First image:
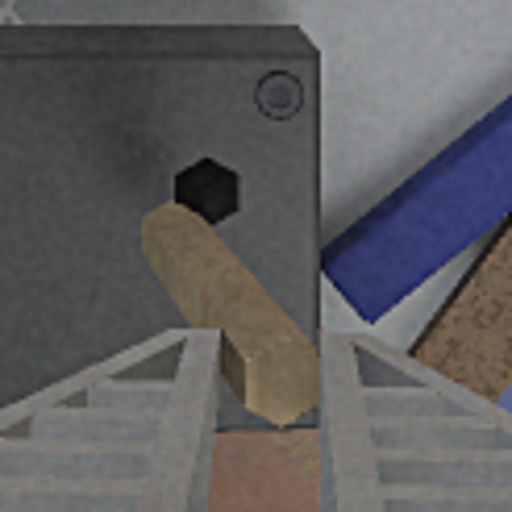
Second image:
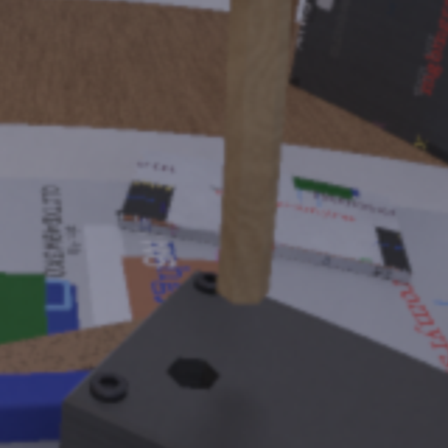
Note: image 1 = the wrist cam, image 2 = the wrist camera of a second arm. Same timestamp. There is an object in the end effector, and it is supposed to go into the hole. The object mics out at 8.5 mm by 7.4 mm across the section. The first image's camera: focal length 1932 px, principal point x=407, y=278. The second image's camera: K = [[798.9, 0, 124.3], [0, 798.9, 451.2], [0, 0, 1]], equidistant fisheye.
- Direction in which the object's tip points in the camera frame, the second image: [0.01, 0.76, 0.65]
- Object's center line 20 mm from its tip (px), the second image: x=251, y=177
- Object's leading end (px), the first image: x=171, y=233
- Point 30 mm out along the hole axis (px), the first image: x=215, y=238
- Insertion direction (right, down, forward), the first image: [-0.13, -0.22, 0.97]
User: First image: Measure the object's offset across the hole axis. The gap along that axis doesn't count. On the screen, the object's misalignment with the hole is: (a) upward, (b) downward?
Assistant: (b) downward
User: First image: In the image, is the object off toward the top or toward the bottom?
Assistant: Bottom
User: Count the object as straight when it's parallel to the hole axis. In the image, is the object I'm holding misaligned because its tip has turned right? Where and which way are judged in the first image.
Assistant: No
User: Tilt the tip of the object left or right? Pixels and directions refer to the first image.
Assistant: Right
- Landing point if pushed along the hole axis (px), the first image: x=168, y=206
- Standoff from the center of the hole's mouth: 0.0180 m
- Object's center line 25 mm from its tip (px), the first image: x=204, y=276
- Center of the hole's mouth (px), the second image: x=193, y=373
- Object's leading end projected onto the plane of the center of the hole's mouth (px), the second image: x=223, y=379
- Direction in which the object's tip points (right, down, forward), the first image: [-0.26, -0.21, 0.94]
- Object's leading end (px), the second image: x=243, y=292
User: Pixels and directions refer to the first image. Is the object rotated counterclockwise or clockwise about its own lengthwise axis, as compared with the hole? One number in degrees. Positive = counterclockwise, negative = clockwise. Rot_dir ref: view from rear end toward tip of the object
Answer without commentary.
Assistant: -2
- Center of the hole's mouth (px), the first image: x=207, y=192
